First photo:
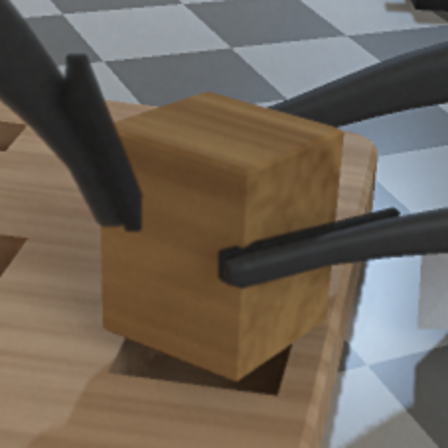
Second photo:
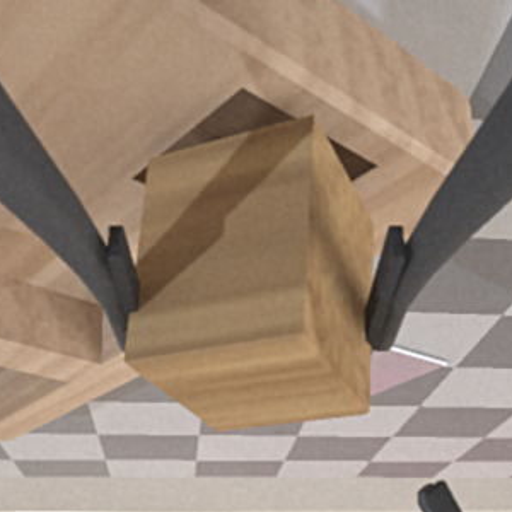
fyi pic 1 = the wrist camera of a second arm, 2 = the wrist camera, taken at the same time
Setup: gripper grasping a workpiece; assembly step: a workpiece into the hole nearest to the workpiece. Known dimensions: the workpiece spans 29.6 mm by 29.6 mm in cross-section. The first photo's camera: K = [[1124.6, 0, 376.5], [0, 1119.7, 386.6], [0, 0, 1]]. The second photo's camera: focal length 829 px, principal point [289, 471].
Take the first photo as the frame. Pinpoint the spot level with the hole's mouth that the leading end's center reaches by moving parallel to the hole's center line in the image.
[217, 342]

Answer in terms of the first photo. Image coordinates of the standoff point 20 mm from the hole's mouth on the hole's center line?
[211, 245]

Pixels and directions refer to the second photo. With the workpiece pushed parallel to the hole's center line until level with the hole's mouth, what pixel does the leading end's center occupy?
[266, 171]

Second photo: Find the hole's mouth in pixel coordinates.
[254, 172]

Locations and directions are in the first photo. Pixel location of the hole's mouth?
[211, 336]

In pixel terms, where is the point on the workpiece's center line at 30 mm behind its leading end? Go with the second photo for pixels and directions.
[256, 343]

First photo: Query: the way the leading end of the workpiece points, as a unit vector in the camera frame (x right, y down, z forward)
[-0.11, 0.85, 0.51]

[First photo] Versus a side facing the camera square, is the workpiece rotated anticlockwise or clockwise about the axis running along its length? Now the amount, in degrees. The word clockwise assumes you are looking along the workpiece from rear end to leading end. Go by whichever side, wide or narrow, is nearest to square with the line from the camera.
clockwise, 35°

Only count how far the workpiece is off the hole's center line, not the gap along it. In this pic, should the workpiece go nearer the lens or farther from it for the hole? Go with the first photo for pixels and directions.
Farther

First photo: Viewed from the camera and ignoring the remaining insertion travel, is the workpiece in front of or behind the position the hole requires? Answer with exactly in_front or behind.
in_front

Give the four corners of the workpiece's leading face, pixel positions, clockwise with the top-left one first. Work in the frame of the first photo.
[108, 331], [202, 280], [320, 323], [235, 381]

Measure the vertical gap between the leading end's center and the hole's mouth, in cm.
0.34 cm

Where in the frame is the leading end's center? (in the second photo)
[267, 189]

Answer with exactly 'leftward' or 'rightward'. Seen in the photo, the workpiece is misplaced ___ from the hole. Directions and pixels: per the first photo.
rightward

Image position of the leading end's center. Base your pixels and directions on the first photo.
[217, 327]

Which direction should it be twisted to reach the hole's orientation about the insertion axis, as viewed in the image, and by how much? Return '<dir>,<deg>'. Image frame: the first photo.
counterclockwise,24

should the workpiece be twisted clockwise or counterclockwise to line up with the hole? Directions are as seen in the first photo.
counterclockwise

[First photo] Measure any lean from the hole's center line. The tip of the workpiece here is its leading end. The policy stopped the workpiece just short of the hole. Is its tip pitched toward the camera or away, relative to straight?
Its tip is pitched toward the camera.

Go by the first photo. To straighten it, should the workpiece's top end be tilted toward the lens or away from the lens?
Toward the lens, 6 degrees.

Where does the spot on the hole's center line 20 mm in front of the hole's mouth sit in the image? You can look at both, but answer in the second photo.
[256, 276]

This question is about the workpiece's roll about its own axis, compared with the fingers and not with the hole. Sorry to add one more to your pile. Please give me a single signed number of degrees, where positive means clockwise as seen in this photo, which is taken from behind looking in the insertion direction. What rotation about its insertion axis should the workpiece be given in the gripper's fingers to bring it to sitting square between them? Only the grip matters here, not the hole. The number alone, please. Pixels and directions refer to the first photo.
25

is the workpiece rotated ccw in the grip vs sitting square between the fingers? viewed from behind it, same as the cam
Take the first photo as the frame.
yes

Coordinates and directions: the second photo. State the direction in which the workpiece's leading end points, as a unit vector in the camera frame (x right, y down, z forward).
[0.05, -0.95, 0.31]

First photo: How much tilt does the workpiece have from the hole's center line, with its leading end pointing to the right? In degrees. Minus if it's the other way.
-2

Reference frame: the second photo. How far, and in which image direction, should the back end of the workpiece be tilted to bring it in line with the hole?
5° to the right

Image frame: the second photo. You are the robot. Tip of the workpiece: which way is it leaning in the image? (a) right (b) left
a
